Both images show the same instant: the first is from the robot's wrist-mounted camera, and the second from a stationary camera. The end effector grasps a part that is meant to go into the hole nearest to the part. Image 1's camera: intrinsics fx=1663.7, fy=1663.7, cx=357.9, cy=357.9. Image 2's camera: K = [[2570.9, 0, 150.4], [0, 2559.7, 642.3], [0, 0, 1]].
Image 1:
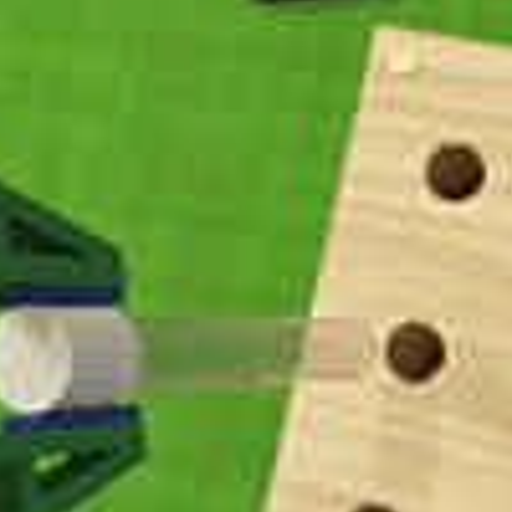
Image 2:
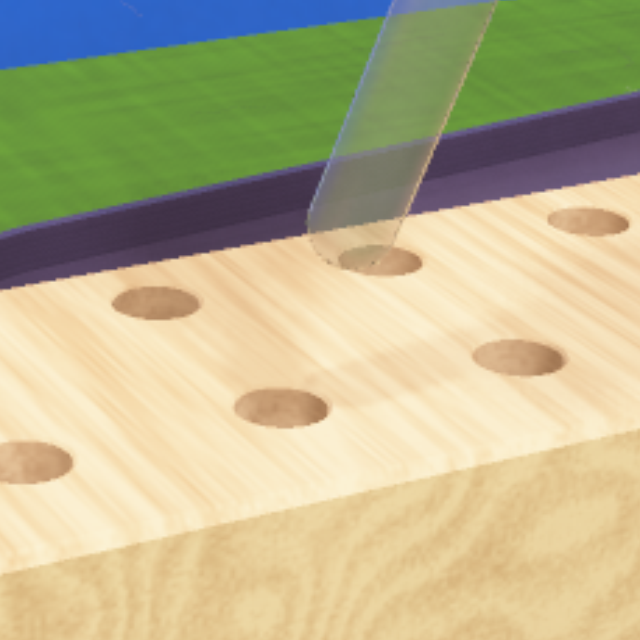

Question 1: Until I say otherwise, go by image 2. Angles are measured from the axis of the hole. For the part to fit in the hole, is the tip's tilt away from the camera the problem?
Yes
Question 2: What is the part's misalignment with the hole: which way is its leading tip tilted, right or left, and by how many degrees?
Left, 17 degrees
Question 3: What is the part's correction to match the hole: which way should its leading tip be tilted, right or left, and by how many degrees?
Right, 17 degrees
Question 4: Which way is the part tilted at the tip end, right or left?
Left
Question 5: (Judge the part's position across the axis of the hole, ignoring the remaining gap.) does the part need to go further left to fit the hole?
yes
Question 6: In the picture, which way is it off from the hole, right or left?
right
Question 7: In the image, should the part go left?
Yes
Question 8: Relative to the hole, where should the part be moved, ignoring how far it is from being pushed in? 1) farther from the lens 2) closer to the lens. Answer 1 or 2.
1
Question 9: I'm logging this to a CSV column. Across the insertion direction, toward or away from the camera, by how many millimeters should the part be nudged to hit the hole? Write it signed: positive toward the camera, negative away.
-3
